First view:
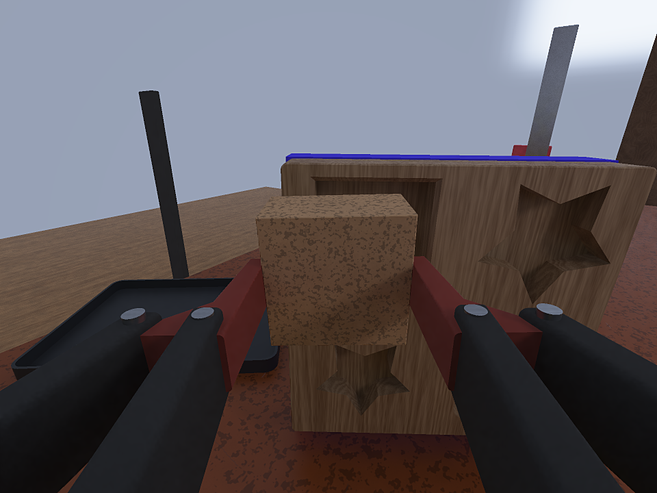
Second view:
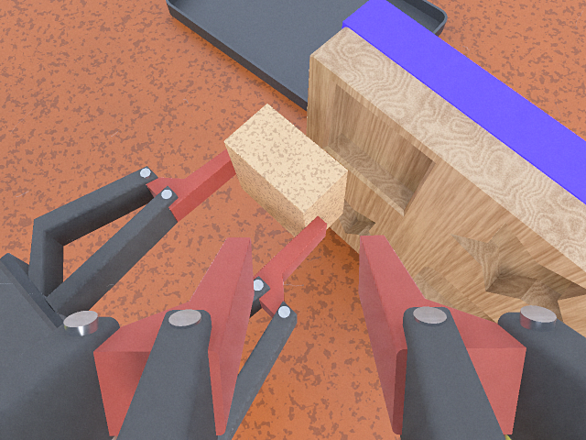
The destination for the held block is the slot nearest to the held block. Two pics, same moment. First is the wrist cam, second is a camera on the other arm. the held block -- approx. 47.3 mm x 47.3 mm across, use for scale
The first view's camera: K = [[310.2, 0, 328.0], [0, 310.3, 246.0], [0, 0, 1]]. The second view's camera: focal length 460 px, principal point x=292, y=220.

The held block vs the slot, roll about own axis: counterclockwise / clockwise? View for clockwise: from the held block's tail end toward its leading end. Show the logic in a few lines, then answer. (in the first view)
Across its leading end, its midline runs from x=277, y=254 to x=396, y=252
Matched to the slot, that would run from x=277, y=252 to x=396, y=254
So it's rolled about 2° counterclockwise
=> Counterclockwise

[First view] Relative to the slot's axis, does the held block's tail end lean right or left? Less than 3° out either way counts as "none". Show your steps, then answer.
Leading end at x=336, y=253
20 mm back along its center line: x=337, y=278
If it were straight, that would be at x=337, y=275
The difference has a component of 0.5 px left
At about 2.96 px/mm, that's 0.5 / 2.96 = 0.2 mm
Its tail end leans asin(0.2 / 20) = 1° that way, so its leading end points right
=> none

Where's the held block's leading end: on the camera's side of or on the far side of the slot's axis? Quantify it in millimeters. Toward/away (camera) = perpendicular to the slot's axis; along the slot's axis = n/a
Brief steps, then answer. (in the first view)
The first view: leading end at x=336, y=253, slot at x=372, y=239
The second view: leading end at x=307, y=162, slot at x=370, y=154
Let g be the gap along the axis, d the offset away from the first view's camera, and s the offset to the right in the first view
s ≈ -16.1 mm
In the first view it looks 0.7 mm out along the axis: 0.35 g + 0.92 d + 0.14 s = 0.7
In the second view it looks 23.1 mm out along the axis: 0.89 g + 0.41 d - 0.21 s = 23.1
Solving: g = 25.1 mm, d = -6.3 mm
=> 6.3 mm to the camera's side

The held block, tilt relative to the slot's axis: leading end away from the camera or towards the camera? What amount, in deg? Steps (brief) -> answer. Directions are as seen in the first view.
If it were straight, the held block would be seen about 22° from end-on
It's seen about 25° from end-on
Its tail end leans 25 - 22 = 3° away from the camera, so its leading end points towards the camera
=> 3° towards
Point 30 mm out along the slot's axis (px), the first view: x=381, y=265
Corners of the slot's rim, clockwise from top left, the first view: x=314, y=181, x=437, y=182, x=422, y=291, x=315, y=289
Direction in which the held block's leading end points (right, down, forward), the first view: [0.02, -0.40, 0.92]
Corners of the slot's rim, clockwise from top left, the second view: x=333, y=84, x=430, y=162, x=401, y=212, x=325, y=147
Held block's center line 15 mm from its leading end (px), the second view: x=285, y=183
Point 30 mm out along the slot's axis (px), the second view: x=327, y=194
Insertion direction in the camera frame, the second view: [0.71, -0.66, 0.26]
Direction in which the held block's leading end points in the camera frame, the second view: [0.70, -0.68, 0.21]
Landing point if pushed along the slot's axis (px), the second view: x=344, y=129
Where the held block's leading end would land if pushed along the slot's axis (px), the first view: x=336, y=233
